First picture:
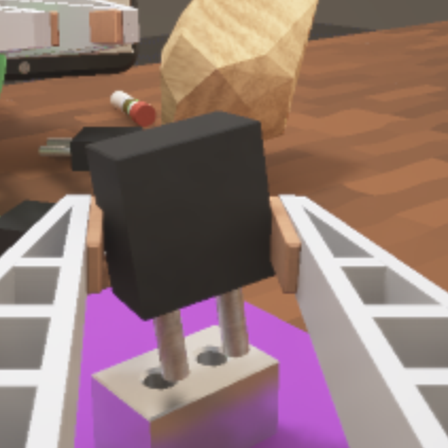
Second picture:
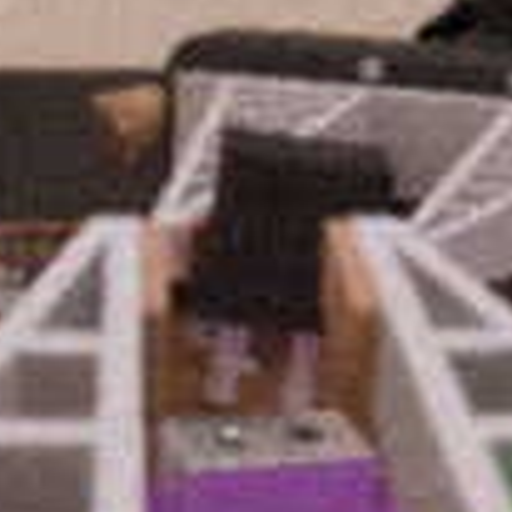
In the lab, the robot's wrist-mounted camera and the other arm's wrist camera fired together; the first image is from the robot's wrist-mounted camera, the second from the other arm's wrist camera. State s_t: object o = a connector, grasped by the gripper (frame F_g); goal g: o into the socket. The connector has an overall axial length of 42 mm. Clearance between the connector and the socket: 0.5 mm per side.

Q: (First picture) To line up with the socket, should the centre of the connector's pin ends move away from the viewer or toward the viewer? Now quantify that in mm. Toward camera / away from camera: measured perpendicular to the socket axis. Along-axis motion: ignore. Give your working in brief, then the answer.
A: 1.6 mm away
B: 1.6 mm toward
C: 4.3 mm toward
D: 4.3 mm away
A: The first picture: bottom at (206, 362), socket at (186, 366)
The second picture: bottom at (259, 400), socket at (268, 436)
Let g be the gap along the axis, d the offset away from the first picture's camera, and s the offset to the right in the first picture
s ≈ 3.6 mm
In the first picture it looks 0.8 mm out along the axis: 0.85 g + 0.52 d - 0.01 s = 0.8
In the second picture it looks 5.4 mm out along the axis: 0.92 g - 0.37 d + 0.14 s = 5.4
Solving: g = 3.6 mm, d = -4.3 mm
Final answer: D

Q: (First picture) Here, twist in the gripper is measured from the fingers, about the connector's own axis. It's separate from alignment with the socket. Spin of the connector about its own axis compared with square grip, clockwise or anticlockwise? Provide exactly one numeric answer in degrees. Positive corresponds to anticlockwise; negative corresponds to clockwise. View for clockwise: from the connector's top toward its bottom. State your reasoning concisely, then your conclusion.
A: Across its bottom, its midline runs from (164, 378) to (247, 346)
Square in the fingers, that would run from (159, 369) to (253, 355)
So it's rolled about 23° anticlockwise
Final answer: 23

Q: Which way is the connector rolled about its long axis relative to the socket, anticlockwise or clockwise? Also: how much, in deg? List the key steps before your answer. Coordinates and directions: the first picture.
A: Across its bottom, its midline runs from (164, 378) to (247, 346)
Matched to the socket, that would run from (169, 382) to (241, 343)
So it's rolled about 12° clockwise
Final answer: 12° clockwise

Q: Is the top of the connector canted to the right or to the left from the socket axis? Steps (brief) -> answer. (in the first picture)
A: Bottom at (206, 362)
30 mm back along its center line: (182, 200)
If it were straight, that would be at (206, 199)
The difference has a component of 24.7 px to the left
At about 6.17 px/mm, that's 24.7 / 6.17 = 4.0 mm
Its top leans asin(4.0 / 30) = 8° that way, so its bottom points to the right
Final answer: left

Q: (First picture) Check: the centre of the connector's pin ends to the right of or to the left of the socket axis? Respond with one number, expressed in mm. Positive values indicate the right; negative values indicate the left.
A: 3.6

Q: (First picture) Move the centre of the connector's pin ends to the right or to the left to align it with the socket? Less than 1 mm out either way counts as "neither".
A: left

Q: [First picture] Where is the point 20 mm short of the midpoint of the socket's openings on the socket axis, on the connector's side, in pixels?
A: (185, 265)

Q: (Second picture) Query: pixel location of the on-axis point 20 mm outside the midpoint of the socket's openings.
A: (277, 313)

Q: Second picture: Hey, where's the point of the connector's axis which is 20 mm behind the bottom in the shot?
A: (283, 283)

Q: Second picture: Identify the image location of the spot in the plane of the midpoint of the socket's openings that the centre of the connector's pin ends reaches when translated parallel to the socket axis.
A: (257, 421)

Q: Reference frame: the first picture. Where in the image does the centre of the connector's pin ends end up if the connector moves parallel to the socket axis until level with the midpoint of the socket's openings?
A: (206, 380)
